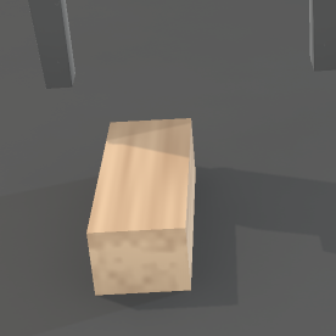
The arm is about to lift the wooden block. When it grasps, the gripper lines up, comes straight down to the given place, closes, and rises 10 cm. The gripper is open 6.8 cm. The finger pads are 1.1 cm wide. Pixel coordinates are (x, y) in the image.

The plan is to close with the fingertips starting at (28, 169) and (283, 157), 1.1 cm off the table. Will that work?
Yes.
